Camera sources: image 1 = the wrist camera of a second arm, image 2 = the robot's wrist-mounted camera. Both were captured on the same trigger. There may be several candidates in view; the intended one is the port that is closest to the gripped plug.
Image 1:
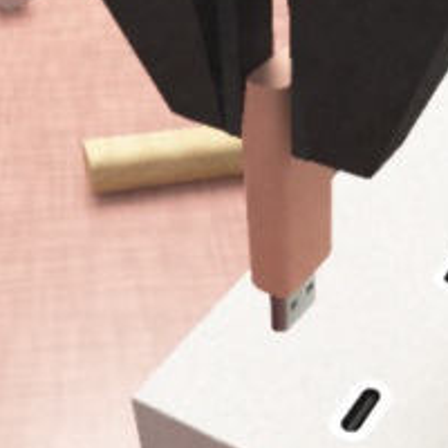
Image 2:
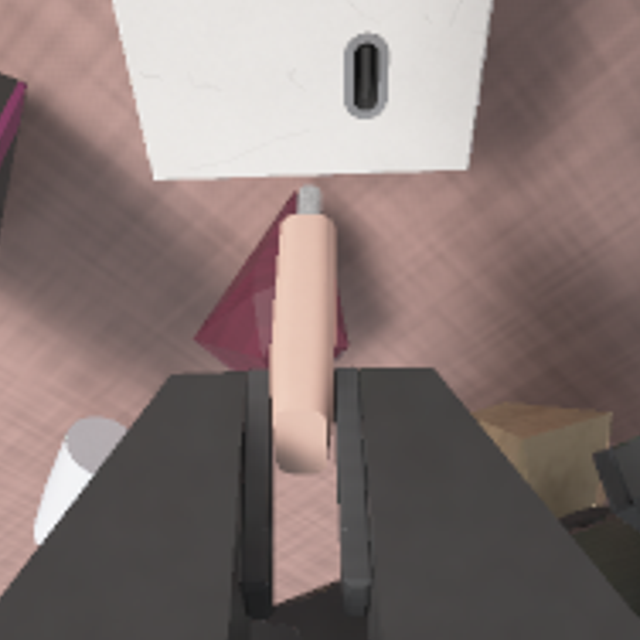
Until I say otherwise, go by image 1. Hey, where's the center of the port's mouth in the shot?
(361, 409)
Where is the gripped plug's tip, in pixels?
(293, 313)
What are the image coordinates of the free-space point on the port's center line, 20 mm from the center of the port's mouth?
(366, 303)
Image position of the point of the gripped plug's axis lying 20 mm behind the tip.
(289, 174)
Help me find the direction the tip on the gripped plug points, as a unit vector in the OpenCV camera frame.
[0.06, 0.77, 0.63]
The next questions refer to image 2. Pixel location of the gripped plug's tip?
(310, 215)
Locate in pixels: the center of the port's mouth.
(366, 78)
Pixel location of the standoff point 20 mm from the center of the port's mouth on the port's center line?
(376, 183)
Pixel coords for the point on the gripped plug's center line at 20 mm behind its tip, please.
(305, 341)
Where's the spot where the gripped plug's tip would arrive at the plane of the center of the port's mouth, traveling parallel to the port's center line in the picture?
(307, 116)
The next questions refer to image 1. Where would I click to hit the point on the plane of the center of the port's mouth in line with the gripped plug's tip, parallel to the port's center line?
(295, 413)
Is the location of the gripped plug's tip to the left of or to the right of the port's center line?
left
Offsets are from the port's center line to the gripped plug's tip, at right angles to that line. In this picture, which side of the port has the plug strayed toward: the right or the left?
It has strayed toward the left.
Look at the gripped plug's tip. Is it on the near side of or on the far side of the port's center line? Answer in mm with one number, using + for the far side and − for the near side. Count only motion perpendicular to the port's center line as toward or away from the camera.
-1
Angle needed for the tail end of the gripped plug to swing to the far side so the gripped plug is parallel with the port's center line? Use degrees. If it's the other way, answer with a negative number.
-4
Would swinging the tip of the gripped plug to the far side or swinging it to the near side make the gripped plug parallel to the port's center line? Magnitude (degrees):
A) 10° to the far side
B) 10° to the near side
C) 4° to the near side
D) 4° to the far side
D
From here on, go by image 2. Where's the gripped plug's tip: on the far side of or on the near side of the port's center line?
far side
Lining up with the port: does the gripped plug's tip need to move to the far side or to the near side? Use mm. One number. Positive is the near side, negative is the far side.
+5
